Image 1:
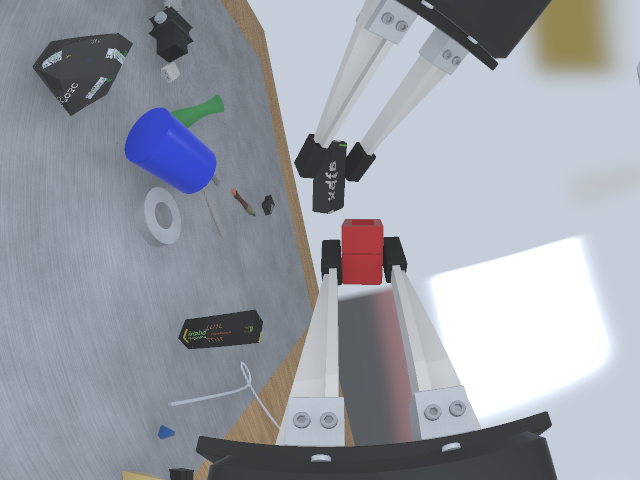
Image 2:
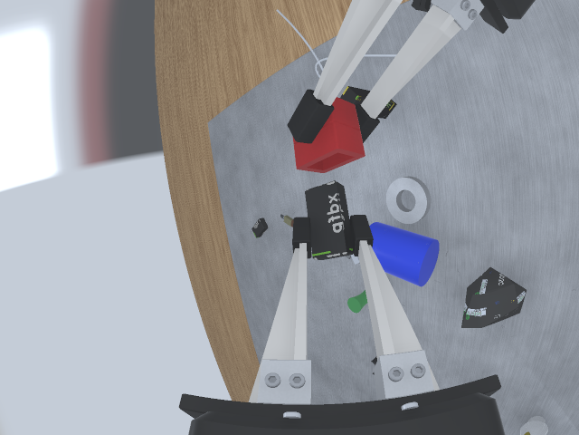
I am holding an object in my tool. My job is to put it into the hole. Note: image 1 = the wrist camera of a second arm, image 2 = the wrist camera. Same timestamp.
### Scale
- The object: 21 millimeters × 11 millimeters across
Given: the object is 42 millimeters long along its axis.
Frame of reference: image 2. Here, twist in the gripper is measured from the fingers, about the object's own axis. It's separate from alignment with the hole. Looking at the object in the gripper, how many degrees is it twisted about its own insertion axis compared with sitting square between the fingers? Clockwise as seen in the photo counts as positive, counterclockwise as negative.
-31°

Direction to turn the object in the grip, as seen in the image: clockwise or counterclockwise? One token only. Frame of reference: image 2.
clockwise

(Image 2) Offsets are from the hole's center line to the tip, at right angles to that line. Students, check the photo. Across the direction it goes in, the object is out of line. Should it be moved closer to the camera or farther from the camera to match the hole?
Closer

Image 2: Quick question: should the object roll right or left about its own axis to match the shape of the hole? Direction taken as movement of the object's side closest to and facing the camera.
Left

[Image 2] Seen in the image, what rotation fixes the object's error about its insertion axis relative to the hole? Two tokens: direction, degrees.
anticlockwise 18

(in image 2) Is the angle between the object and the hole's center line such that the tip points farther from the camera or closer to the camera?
Farther

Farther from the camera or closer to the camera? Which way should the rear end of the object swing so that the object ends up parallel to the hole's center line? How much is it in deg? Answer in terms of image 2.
Farther, 7 degrees
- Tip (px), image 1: (328, 210)
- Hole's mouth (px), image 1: (362, 222)
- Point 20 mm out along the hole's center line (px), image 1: (362, 183)
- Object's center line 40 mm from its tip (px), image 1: (331, 143)
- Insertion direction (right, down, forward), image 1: [0.02, 0.98, 0.19]
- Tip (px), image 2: (324, 187)
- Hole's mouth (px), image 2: (330, 162)
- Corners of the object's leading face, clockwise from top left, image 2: (306, 189), (334, 180), (341, 184), (314, 193)
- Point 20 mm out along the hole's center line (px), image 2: (335, 203)
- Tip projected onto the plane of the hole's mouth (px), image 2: (323, 181)
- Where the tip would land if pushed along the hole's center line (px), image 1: (328, 216)

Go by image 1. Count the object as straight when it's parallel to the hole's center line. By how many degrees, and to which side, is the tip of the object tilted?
4° to the left

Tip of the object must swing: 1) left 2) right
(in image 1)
2
